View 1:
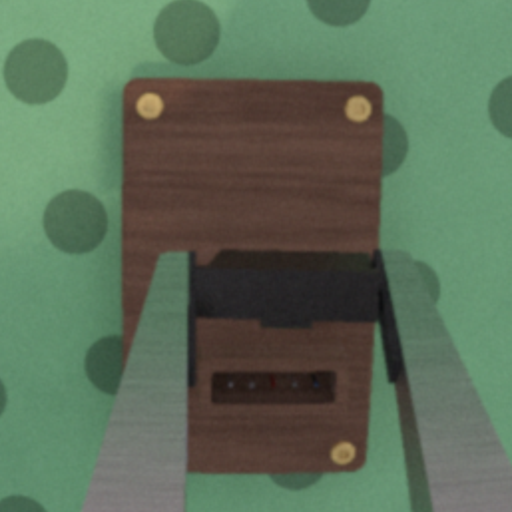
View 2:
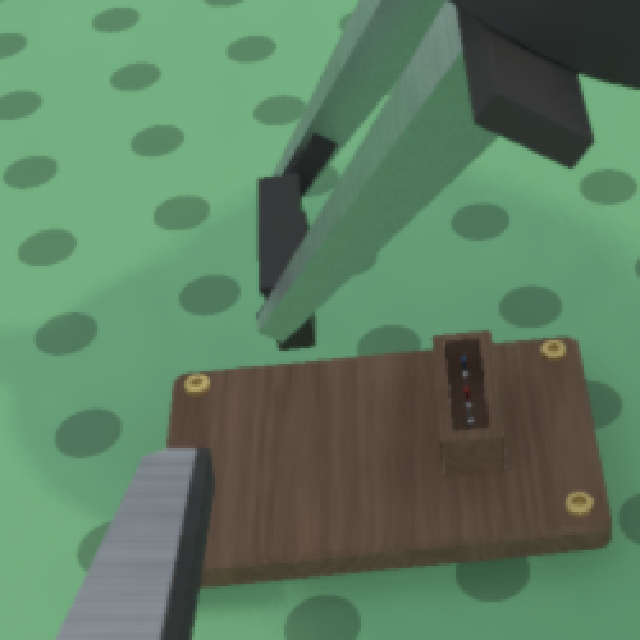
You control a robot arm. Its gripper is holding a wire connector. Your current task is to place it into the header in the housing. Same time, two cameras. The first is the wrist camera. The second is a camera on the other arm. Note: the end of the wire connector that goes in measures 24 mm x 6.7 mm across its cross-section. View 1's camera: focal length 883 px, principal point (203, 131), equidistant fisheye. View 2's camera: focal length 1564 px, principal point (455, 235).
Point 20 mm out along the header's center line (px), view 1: (283, 427)
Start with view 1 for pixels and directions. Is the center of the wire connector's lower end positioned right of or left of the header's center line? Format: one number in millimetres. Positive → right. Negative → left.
9.3
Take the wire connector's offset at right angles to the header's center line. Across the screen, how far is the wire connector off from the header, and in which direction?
9.3 mm to the right
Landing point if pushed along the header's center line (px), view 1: (280, 241)
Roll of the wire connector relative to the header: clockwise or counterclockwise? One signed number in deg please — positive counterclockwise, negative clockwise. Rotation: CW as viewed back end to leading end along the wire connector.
1
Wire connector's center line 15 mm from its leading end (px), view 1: (288, 290)
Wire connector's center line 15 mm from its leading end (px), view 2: (281, 242)
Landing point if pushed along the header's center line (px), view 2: (314, 396)
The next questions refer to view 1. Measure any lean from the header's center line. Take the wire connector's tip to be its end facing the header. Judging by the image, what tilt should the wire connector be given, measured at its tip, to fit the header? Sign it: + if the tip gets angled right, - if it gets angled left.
-8°
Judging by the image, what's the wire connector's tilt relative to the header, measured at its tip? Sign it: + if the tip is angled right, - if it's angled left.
8°
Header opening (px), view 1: (274, 387)
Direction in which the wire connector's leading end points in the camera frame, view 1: [0.16, -0.03, 0.99]
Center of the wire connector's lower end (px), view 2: (296, 297)
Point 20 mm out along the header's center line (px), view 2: (459, 304)
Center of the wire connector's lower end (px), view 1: (294, 271)
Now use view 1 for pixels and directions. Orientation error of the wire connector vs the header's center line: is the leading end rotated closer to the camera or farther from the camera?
Farther
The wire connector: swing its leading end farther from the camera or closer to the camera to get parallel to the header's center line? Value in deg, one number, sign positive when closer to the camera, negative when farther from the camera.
5
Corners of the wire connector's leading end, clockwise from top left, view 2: (276, 249), (312, 245), (317, 347), (278, 352)
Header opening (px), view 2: (466, 383)
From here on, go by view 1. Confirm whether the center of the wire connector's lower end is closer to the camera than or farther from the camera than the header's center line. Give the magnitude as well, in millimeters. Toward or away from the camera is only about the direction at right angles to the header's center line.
Closer, 27.4 mm
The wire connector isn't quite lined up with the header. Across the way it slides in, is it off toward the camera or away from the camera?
toward
